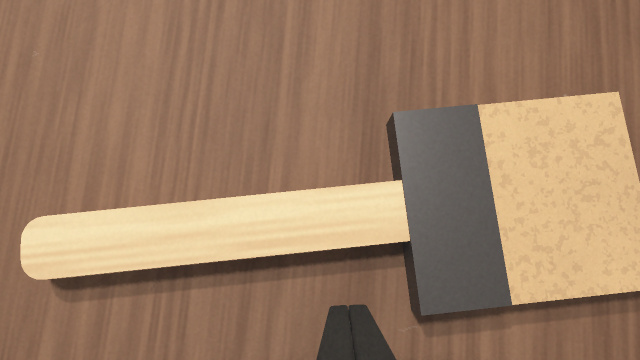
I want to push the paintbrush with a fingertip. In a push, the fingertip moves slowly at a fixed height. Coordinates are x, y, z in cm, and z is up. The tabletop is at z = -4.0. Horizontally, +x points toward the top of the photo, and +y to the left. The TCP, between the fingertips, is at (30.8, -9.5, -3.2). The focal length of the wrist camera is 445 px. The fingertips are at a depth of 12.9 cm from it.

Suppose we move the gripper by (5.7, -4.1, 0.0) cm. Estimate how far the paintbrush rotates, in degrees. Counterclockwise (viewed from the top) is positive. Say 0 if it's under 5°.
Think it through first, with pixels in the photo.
The push goes from (347, 310) to (477, 122).
In the photo, it goes mostly up.
The center of mass is at (411, 211).
The push's line passes through the center of mass.
Pushing up, through the center of mass, slides it with almost no turn.
Answer: 0
